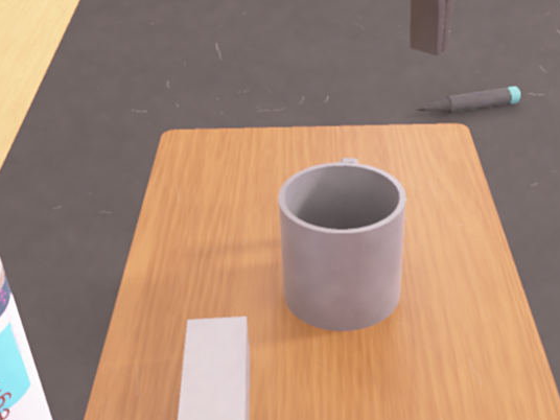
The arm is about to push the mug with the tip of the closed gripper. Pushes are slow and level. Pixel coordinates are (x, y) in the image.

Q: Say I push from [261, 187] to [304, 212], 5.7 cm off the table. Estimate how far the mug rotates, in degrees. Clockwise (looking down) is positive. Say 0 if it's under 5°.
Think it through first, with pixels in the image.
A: In the image, it goes mostly right.
The center of mass is at [342, 247]. Projected to the push's height, it's at [342, 216].
The push's line passes below the center of mass.
Pushing right, below the center of mass, turns it counterclockwise.
Answer: -9
